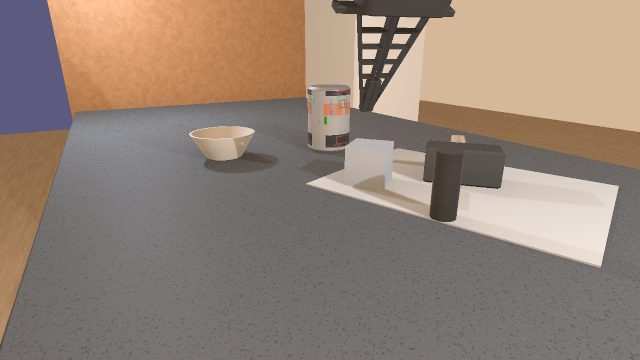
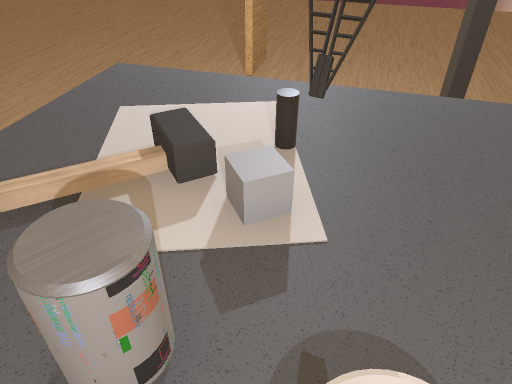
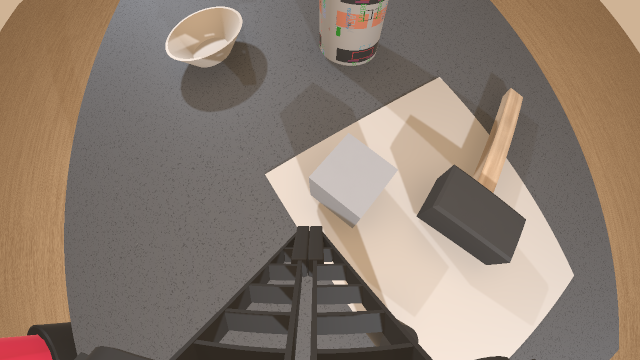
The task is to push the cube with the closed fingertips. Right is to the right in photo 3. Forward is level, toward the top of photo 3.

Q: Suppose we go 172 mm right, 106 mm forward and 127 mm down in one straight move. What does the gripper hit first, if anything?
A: The mallet
